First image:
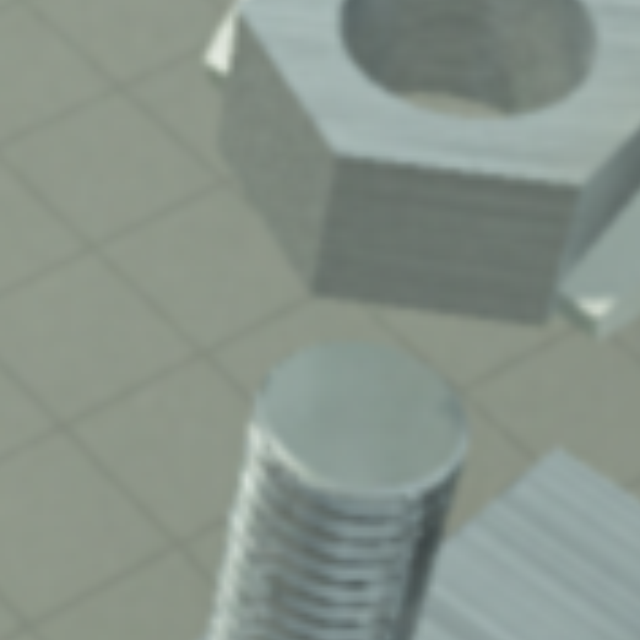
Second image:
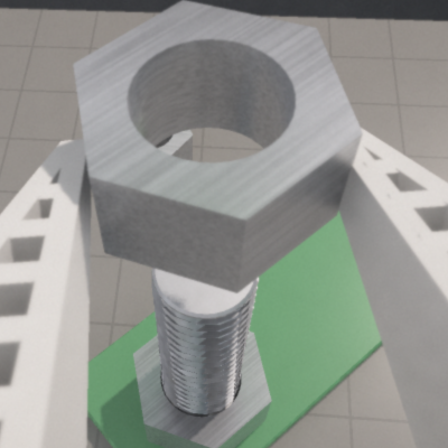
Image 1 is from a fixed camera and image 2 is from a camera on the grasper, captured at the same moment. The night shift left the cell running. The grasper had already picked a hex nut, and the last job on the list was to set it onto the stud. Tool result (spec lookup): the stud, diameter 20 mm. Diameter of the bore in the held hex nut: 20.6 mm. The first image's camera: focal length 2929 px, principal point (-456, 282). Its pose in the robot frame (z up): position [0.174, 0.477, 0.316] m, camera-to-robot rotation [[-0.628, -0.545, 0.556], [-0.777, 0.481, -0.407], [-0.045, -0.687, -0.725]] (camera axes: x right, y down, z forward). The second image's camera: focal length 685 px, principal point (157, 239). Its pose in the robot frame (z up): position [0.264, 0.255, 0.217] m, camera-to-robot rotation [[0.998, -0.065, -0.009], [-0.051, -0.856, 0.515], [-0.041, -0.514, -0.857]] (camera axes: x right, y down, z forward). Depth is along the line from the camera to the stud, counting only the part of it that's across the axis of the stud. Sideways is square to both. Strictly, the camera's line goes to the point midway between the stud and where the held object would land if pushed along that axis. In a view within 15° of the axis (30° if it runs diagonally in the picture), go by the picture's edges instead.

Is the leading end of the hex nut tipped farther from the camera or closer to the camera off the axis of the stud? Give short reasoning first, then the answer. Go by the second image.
If it were straight, the hex nut would be seen about 36° from end-on
It's seen about 37° from end-on
Its back end leans 37 - 36 = 1° farther from the camera, so its leading end points closer to the camera
=> Closer
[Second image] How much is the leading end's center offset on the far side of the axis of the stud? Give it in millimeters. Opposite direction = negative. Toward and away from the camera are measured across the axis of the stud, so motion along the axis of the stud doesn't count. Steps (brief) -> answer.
The second image: leading end at (208, 181), stud at (204, 268)
The first image: leading end at (435, 176), stud at (362, 413)
Let g be the gap along the axis, d the offset away from the second image's camera, and s the offset to the right in the second image
s ≈ 0.0 mm
In the second image it looks 12.3 mm out along the axis: 0.48 g + 0.88 d = 12.3
In the first image it looks 21.1 mm out along the axis: 0.67 g - 0.59 d + 0.45 s = 21.1
Solving: g = 29.6 mm, d = -2.2 mm
=> -2.2
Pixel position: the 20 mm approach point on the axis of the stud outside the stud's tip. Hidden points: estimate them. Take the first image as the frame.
(398, 264)
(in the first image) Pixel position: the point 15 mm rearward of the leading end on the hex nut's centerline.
(463, 48)
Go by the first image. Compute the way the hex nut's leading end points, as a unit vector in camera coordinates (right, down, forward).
[0.07, 0.67, 0.74]
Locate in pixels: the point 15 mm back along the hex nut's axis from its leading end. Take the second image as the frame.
(210, 108)
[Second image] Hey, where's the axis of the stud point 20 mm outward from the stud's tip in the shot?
(207, 207)
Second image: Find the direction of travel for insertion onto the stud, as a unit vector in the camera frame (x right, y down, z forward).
[0.04, 0.51, 0.86]
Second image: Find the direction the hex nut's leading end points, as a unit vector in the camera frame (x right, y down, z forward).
[0.04, 0.54, 0.84]
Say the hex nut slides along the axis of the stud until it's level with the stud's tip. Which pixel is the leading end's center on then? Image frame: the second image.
(204, 278)
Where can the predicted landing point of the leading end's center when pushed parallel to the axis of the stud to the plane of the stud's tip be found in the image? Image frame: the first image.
(379, 404)
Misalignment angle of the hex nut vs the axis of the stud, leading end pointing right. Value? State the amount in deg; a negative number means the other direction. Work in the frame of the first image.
+1
